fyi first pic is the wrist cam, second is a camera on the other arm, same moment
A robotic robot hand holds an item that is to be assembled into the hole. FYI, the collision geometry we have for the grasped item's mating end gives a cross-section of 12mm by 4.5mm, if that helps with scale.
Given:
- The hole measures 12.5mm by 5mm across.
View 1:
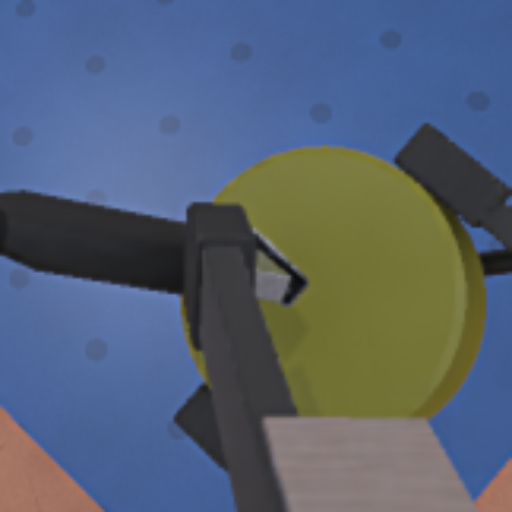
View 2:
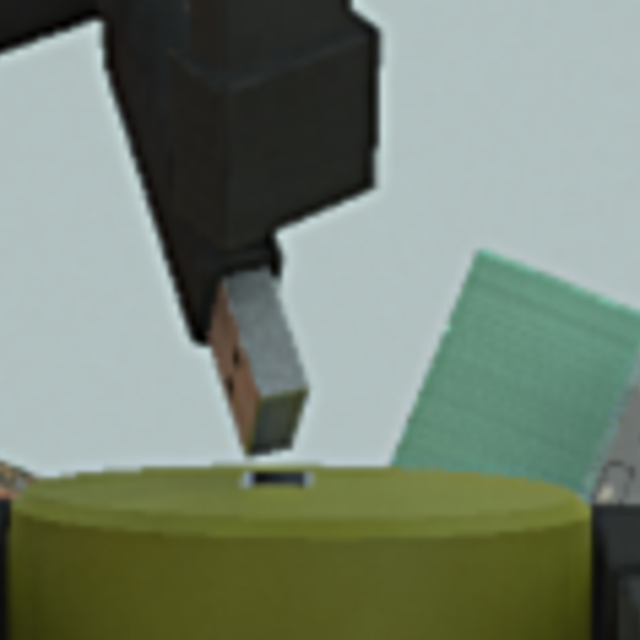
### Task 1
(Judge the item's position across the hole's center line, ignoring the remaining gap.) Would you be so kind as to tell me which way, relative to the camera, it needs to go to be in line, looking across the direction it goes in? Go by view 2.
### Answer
Away from the camera

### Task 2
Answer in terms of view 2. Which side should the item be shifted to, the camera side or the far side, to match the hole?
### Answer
The far side, 2 mm.

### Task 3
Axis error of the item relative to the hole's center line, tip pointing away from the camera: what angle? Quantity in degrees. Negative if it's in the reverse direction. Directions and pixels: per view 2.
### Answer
-27.9

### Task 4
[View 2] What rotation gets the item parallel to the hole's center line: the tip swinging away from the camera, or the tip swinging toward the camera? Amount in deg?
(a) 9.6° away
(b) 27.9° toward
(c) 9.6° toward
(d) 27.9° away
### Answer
d

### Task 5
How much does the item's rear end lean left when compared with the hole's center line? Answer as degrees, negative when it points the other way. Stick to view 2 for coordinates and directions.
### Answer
17.4

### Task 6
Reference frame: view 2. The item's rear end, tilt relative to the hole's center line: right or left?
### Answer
left

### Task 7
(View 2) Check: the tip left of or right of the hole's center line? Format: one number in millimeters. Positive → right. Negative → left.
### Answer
0

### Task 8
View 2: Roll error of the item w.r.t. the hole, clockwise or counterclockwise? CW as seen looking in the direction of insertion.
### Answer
counterclockwise

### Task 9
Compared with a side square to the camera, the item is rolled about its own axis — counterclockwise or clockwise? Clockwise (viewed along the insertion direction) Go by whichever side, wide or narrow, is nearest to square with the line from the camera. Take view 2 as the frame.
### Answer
counterclockwise
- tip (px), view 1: (267, 273)
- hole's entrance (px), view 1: (270, 267)
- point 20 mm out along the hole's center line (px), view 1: (222, 254)
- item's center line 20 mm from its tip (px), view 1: (161, 253)
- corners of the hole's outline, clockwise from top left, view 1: (253, 231), (307, 282), (287, 305), (234, 254)
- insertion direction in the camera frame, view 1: [0.46, 0.21, 0.86]
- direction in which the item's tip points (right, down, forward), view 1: [0.86, 0.21, 0.47]
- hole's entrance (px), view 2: (278, 478)
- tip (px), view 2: (277, 425)
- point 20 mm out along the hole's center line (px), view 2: (280, 244)
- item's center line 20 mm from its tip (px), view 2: (212, 227)
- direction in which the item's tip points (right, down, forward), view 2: [0.29, 0.85, -0.44]
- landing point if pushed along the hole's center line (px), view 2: (276, 480)
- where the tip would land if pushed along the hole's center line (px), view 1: (277, 276)
